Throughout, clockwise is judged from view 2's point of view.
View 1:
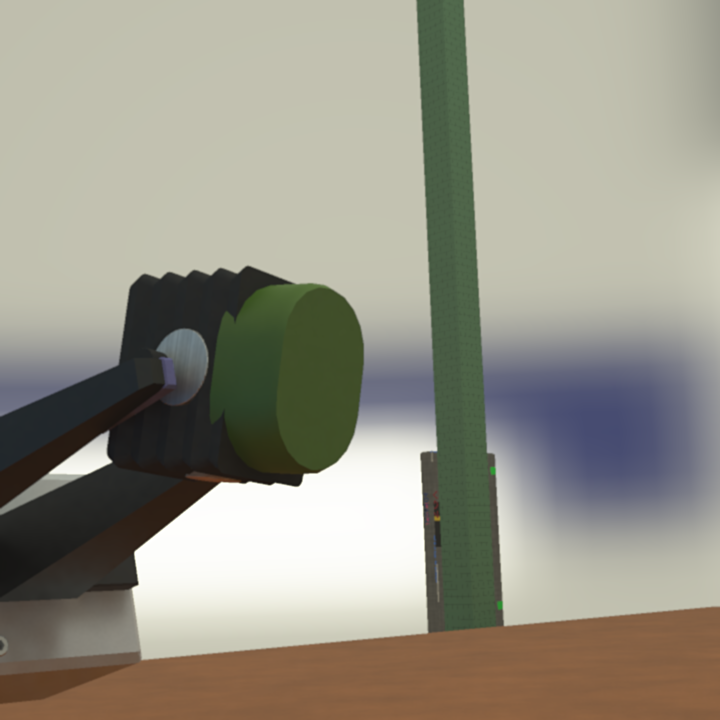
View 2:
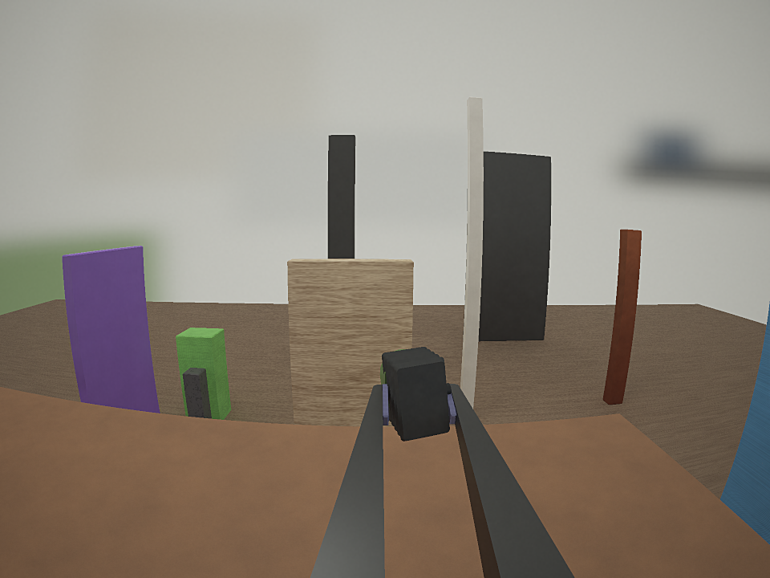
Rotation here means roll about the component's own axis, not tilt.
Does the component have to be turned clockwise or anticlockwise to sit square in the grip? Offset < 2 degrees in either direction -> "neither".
Clockwise
